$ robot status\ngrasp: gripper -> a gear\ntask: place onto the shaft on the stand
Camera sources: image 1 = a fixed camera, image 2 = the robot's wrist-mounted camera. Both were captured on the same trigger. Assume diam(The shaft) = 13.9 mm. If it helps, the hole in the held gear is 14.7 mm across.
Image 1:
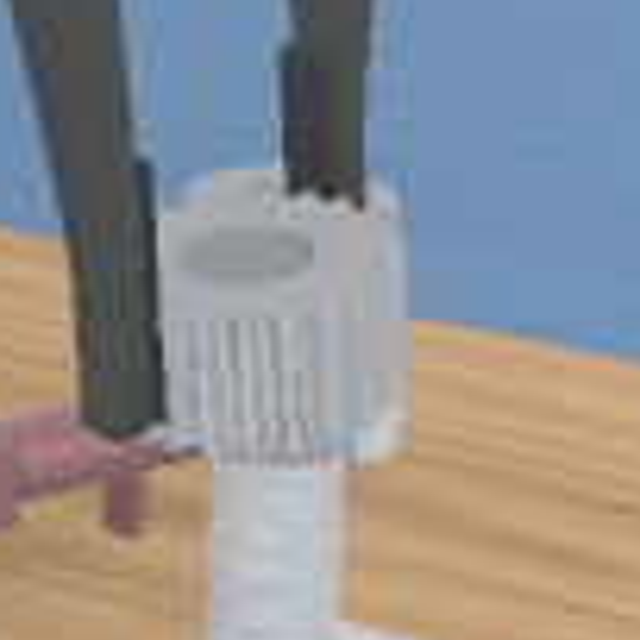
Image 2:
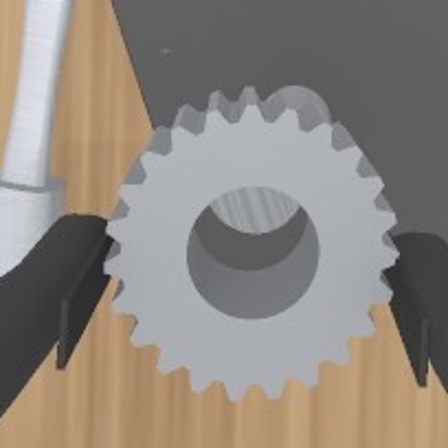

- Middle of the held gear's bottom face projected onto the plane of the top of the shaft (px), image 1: (256, 443)
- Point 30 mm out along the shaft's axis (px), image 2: (208, 249)
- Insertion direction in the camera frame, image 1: [-0.05, 0.95, 0.32]
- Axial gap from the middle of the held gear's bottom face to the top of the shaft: 6.4 mm
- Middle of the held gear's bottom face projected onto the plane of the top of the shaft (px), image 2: (258, 200)
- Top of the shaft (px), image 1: (279, 446)
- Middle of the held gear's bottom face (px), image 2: (250, 213)
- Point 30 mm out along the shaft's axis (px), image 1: (288, 174)
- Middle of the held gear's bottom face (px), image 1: (258, 386)

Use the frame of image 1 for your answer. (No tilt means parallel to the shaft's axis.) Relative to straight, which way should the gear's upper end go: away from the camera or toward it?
Its upper end should go away from the camera.

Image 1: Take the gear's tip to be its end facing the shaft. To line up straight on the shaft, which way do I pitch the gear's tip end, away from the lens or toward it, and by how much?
Toward the lens, 9°

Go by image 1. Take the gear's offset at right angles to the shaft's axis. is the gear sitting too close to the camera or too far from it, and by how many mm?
too far from the camera, 0.7 mm

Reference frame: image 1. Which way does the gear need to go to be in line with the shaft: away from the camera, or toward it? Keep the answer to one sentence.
It needs to go toward the camera.
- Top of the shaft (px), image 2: (254, 182)
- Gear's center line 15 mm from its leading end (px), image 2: (253, 251)
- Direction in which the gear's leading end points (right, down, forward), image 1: [0.05, 0.89, 0.46]
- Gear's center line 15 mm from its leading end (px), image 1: (247, 258)
